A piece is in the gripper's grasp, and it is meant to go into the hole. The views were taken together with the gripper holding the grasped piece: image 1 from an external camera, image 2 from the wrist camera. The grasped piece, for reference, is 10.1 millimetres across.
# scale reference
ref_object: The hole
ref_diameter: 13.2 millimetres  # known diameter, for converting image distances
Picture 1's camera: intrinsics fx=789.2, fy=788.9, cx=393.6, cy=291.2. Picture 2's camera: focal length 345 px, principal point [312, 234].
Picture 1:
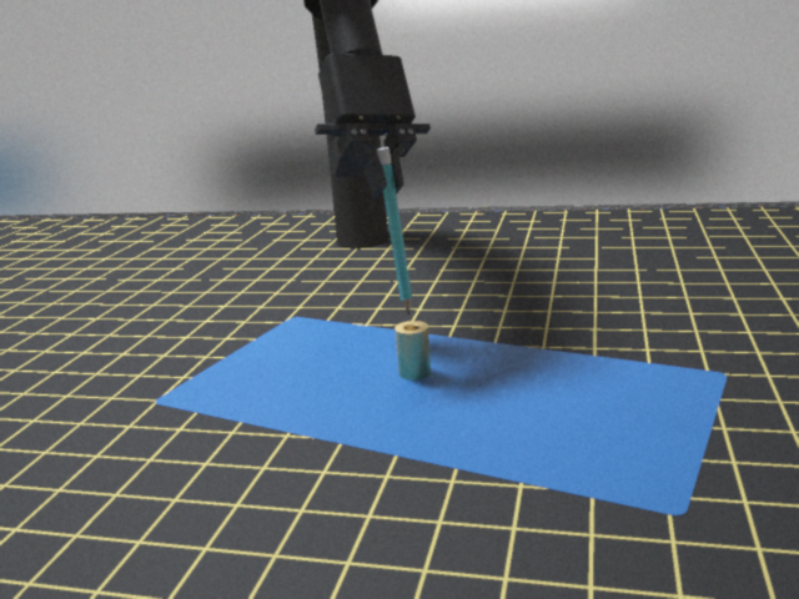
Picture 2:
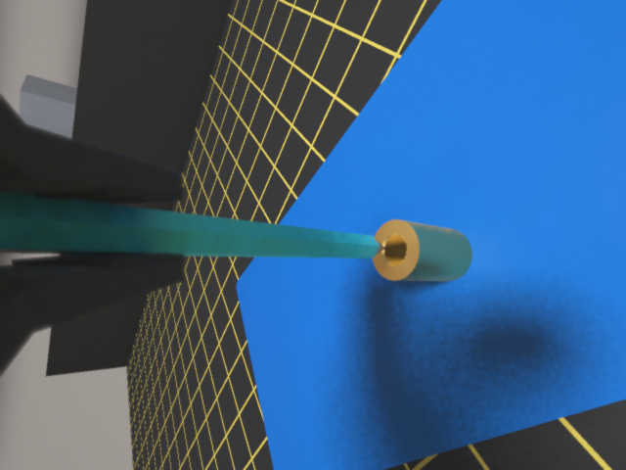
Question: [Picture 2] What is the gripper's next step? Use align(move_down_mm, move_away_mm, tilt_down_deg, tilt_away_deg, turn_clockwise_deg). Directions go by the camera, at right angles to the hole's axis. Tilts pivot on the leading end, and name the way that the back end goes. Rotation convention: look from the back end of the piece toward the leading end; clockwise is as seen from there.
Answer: align(0.3, 3.3, -1, 15, 0)
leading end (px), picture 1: [408, 315]
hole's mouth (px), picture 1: [411, 327]
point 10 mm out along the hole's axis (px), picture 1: [410, 316]
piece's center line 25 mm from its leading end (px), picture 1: [404, 285]
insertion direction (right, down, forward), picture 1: [0.08, 0.94, 0.33]
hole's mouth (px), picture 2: [393, 249]
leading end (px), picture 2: [384, 248]
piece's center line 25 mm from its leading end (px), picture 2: [353, 246]
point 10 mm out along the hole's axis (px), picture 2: [378, 248]
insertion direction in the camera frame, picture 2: [0.80, 0.09, 0.59]
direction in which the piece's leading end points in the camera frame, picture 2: [0.63, 0.06, 0.77]
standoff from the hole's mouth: 10.0 mm
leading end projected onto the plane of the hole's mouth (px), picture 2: [399, 249]
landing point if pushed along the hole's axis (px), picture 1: [409, 326]
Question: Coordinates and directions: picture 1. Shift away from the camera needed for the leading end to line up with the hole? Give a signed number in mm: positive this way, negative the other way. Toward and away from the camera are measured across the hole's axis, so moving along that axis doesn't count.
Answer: -3.0
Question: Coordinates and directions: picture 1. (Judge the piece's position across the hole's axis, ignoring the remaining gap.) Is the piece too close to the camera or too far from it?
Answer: Too far
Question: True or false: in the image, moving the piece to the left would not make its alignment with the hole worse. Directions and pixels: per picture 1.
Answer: False
